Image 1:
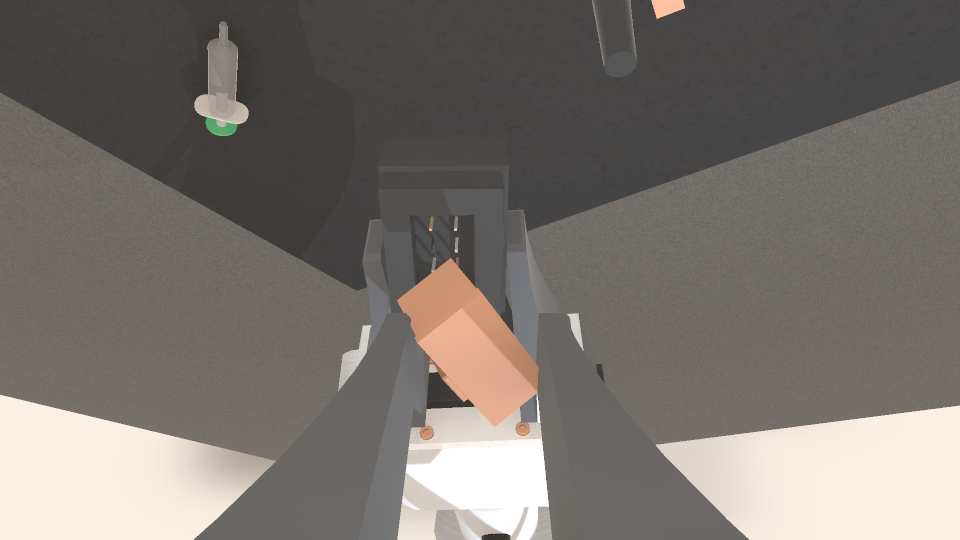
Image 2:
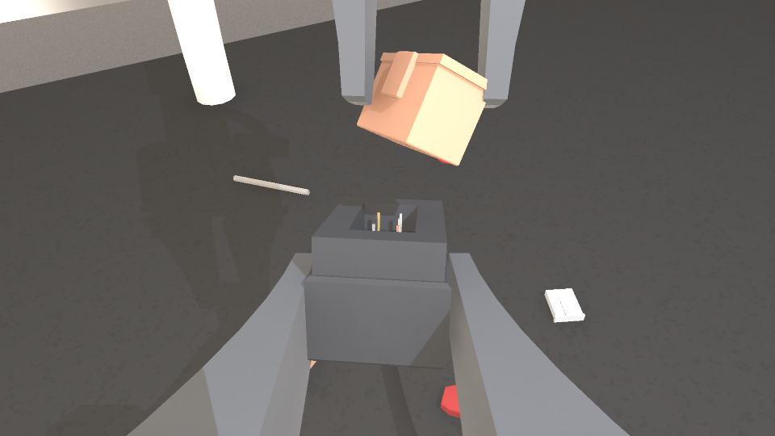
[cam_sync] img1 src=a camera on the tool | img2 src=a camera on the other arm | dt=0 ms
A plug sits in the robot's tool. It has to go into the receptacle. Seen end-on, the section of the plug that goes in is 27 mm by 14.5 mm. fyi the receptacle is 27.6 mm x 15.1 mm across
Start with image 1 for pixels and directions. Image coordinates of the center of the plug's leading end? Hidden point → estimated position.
(457, 319)
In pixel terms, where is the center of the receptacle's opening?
(444, 264)
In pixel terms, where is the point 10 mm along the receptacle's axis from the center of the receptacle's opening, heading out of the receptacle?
(441, 288)
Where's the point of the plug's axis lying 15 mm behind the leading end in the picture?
(481, 353)
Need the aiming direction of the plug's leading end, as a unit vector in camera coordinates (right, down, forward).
[-0.35, -0.39, 0.85]
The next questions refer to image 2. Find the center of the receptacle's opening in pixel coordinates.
(386, 216)
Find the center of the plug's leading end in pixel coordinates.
(403, 144)
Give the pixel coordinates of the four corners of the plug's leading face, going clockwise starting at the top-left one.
(356, 125), (405, 143), (458, 166), (402, 145)
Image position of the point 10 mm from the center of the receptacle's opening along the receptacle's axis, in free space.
(387, 176)
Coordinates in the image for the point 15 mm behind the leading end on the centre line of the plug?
(428, 84)
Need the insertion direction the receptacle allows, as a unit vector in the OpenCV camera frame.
[-0.02, 0.97, 0.25]
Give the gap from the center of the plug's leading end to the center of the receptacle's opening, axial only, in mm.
18.3 mm
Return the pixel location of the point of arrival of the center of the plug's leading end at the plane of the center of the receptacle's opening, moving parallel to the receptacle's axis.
(401, 219)
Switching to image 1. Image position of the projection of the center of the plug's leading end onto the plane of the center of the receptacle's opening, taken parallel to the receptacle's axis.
(459, 273)
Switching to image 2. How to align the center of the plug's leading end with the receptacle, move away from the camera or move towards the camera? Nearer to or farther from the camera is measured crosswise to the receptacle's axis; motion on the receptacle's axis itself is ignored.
away
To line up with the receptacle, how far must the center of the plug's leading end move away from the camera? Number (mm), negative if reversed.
2.9
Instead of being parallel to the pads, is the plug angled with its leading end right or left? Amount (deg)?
left, 21°
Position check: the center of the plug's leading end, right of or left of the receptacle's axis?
right
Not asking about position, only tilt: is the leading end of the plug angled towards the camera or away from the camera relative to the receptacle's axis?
towards
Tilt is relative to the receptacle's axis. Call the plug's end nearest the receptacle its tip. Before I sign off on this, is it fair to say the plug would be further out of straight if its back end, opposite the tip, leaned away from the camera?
Yes
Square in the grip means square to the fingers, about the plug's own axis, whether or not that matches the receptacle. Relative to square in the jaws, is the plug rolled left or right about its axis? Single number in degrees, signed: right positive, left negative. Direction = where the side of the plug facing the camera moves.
33
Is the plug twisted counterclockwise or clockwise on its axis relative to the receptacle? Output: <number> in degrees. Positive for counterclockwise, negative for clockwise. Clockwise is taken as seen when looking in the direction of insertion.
31
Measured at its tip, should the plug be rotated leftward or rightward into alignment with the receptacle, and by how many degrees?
Rightward, 21°
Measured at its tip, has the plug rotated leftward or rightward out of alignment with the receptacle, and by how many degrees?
Leftward, 21°
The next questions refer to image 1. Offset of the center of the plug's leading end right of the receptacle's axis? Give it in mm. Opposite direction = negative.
4.0
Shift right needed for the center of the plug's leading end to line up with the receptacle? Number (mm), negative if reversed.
-4.0
